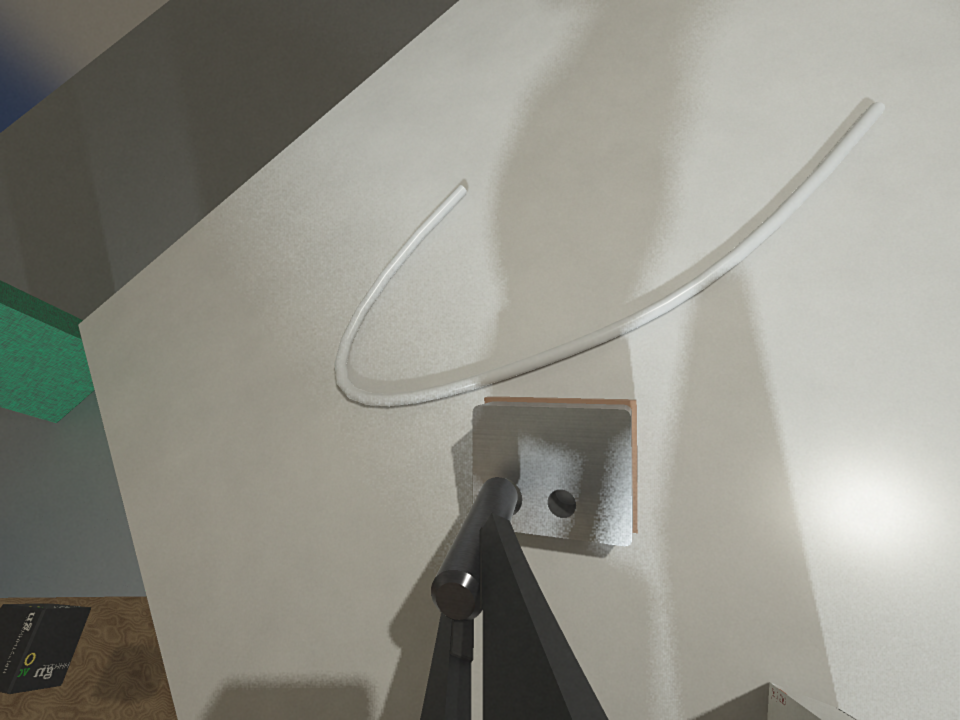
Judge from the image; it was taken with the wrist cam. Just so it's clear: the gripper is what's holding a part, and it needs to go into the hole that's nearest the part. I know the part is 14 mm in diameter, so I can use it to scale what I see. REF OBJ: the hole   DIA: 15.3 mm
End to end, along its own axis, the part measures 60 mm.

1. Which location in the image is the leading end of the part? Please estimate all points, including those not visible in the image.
(499, 492)

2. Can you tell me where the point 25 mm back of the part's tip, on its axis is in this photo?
(485, 527)

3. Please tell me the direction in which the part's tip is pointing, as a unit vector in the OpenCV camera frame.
[0.23, -0.15, 0.96]

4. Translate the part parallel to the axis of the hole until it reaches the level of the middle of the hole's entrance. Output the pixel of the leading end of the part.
(505, 487)

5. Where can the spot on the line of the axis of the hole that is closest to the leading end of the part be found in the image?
(497, 503)

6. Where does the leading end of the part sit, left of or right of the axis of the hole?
right

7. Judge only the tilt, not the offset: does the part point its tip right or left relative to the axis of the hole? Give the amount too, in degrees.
left, 7 degrees

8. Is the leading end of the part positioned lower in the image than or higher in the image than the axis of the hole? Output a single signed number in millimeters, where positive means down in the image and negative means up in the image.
-4

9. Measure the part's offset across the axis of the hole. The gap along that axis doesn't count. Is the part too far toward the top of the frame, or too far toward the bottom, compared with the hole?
Too far toward the top

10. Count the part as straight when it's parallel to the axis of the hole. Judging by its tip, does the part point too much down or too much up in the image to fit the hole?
up
